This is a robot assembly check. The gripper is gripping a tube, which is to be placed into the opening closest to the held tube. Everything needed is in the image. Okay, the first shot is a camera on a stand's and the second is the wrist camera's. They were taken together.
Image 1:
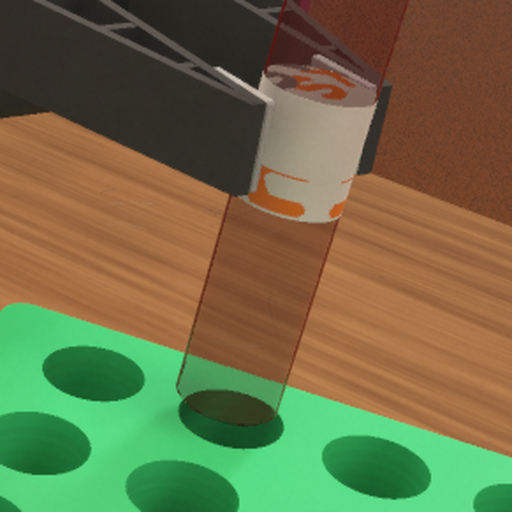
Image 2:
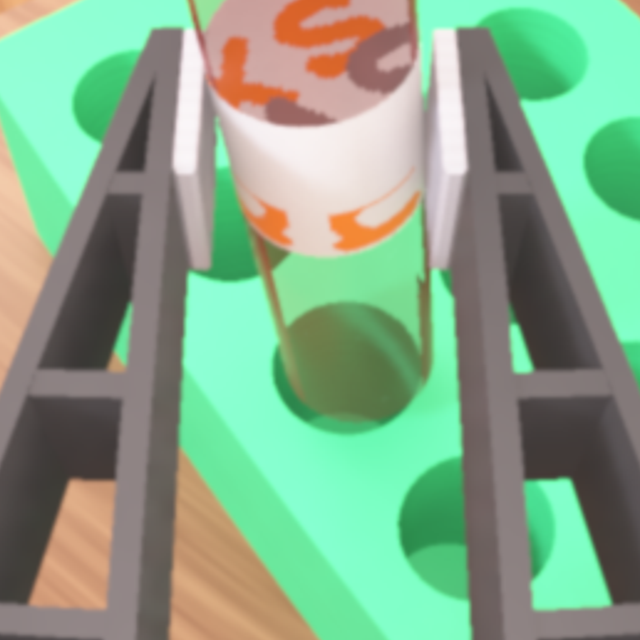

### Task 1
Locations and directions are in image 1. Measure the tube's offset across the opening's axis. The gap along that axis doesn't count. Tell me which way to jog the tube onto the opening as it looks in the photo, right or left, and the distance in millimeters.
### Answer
Right, 2 millimeters

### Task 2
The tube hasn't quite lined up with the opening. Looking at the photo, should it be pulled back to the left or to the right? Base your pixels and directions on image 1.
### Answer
It should be pulled back to the right.

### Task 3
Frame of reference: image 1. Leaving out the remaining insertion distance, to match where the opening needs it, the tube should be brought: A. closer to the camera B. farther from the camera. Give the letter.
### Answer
B

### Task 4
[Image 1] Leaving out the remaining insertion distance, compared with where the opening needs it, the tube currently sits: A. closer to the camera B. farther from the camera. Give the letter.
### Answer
A

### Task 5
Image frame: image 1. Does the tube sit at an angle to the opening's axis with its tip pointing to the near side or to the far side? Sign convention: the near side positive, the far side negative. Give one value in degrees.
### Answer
4

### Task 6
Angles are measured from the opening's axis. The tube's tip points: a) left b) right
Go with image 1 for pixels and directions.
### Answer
a

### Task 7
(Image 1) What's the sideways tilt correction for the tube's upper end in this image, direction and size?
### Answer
Left, 4°
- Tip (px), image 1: (225, 400)
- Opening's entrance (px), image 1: (231, 418)
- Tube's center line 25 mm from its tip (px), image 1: (261, 283)
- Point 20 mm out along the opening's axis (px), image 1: (250, 328)
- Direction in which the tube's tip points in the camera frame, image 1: [-0.19, 0.86, 0.48]
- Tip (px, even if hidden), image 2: (359, 357)
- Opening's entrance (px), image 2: (346, 366)
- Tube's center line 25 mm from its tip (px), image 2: (344, 259)
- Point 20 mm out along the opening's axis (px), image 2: (349, 292)
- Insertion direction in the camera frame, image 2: [0.00, 0.62, 0.79]
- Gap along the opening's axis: 4 mm
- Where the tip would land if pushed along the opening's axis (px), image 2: (359, 370)
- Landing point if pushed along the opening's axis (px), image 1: (221, 418)

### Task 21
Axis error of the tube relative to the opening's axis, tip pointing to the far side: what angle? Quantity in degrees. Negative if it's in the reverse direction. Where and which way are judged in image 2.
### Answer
0

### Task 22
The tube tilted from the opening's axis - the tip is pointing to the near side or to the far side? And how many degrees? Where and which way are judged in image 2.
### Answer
0°

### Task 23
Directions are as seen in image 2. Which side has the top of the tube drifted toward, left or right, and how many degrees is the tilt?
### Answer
Left, 6°

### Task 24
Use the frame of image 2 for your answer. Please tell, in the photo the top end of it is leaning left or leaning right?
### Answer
left
